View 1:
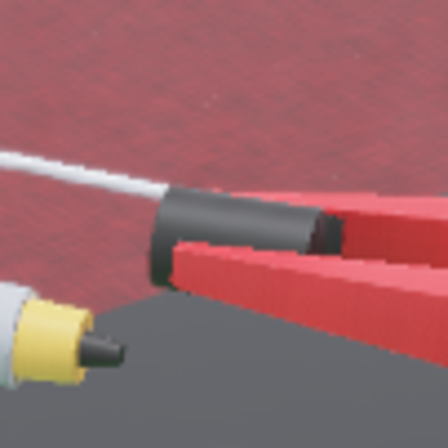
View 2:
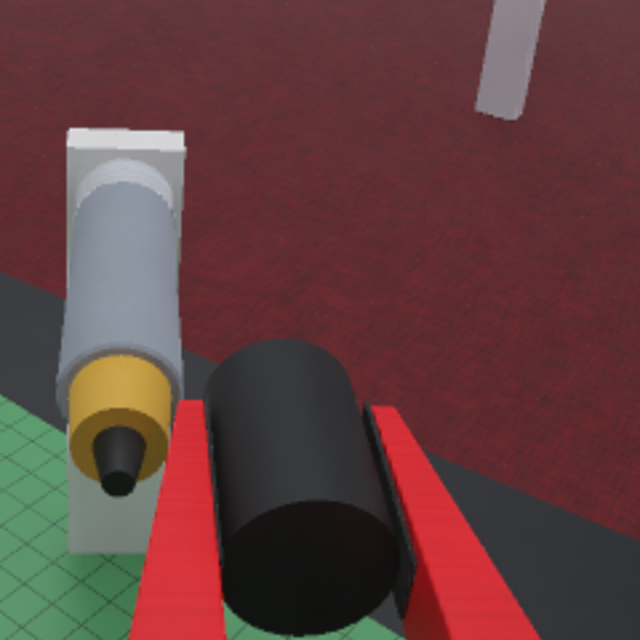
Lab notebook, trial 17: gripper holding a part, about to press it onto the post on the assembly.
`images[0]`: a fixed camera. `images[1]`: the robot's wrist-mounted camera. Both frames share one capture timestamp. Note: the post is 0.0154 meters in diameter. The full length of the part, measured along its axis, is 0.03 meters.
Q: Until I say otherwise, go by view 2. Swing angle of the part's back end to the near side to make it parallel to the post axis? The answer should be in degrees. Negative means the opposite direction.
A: 0

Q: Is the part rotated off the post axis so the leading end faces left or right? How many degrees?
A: 0°

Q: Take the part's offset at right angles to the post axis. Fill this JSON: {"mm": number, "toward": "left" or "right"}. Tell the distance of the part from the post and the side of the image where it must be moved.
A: {"mm": 21.7, "toward": "left"}

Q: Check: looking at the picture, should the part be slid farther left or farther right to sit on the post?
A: Farther left

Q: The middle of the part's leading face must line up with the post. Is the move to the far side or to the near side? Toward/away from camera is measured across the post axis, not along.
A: far side

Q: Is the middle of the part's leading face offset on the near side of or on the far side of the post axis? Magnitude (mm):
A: near side, 13.0 mm
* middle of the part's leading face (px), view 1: (162, 236)
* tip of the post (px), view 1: (122, 354)
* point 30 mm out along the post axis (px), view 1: (275, 380)
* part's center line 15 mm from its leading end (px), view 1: (237, 247)
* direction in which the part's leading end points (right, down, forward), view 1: [-0.93, -0.21, 0.31]
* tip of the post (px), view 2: (118, 484)
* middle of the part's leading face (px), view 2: (277, 400)
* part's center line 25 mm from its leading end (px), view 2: (302, 537)
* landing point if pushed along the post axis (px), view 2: (276, 393)
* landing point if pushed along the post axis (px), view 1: (154, 235)
